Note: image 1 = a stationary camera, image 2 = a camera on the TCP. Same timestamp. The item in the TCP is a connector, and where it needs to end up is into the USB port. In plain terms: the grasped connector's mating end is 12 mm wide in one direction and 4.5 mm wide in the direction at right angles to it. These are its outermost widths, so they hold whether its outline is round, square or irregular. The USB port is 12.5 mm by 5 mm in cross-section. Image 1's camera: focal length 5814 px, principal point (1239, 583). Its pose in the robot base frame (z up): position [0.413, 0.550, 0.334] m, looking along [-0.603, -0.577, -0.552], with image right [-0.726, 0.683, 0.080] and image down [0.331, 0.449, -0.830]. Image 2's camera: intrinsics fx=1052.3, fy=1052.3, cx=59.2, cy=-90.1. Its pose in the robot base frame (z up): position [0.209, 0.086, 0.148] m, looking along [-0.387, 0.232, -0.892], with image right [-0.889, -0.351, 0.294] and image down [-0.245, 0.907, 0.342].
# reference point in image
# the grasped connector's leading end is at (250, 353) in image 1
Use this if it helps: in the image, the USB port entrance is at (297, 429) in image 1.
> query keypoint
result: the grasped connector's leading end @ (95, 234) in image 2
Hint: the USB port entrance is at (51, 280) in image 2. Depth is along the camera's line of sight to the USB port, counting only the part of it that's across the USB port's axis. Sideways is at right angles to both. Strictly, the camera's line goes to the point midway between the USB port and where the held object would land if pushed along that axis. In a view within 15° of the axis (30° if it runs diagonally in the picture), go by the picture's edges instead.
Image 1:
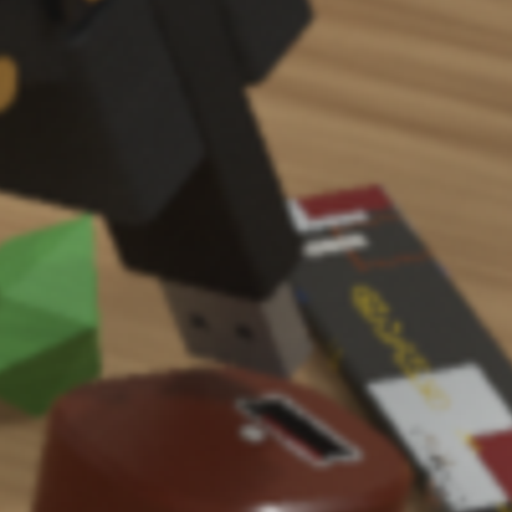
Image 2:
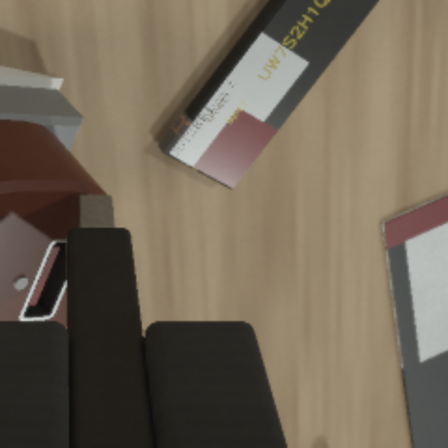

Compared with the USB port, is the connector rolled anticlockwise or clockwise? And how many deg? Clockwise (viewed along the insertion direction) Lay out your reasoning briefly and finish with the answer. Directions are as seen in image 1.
Across its tip, its midline runs from (238, 369) to (263, 338)
Matched to the USB port, that would run from (232, 367) to (269, 340)
So it's rolled about 21° anticlockwise
=> anticlockwise, 21°
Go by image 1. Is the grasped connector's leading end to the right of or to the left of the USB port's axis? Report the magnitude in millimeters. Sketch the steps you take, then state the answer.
Tip at (250, 353), USB port at (297, 429)
Gap along the axis ≈ 3.2 mm
Pushed straight in, it lands at (244, 384)
Its miss has a component of 60.6 px to the left
Scale that way ≈ 10.69 px/mm
Offset = 60.6 / 10.69 = 5.7 mm
=> left, 5.7 mm
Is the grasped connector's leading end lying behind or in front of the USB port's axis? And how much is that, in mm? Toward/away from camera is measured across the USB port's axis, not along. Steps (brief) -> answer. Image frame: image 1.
Image 1: tip at (250, 353), USB port at (297, 429)
Image 2: tip at (95, 234), USB port at (51, 280)
Let g be the gap along the axis, d the offset away from image 1's camera, and s the offset to the right in image 1
s ≈ -5.7 mm
In image 1 it looks 6.2 mm out along the axis: 0.91 g + 0.41 d = 6.2
In image 2 it looks 8.0 mm across the axis (right is positive): 1.0 d + 0.01 s = 8.0
Solving: g = 3.2 mm, d = 8.1 mm
=> behind, 8.1 mm
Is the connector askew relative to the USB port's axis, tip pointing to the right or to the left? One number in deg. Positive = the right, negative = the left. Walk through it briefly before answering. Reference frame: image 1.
Tip at (250, 353)
20 mm back along its center line: (191, 200)
If it were straight, that would be at (288, 162)
The difference has a component of 87.6 px to the left
At about 10.89 px/mm, that's 87.6 / 10.89 = 8.0 mm
Its back end leans asin(8.0 / 20) = 24° that way, so its tip points to the right
=> 24
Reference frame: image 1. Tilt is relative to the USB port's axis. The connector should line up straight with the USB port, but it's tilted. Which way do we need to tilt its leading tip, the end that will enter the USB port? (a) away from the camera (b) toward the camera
b
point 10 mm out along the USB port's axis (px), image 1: (316, 334)
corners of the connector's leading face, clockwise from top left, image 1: (211, 325), (315, 350), (290, 382), (186, 357)
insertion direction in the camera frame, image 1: [-0.25, 0.88, 0.40]
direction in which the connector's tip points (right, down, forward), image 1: [0.16, 0.68, 0.71]
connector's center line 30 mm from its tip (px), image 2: (104, 388)
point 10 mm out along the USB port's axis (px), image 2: (89, 331)
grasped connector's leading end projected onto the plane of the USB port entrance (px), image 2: (82, 220)
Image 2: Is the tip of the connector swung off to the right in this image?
Yes.
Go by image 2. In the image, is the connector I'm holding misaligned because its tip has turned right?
Yes
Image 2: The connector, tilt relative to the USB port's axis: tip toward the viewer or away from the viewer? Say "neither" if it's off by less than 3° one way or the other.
away
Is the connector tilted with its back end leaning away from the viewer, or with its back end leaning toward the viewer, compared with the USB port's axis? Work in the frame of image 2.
toward
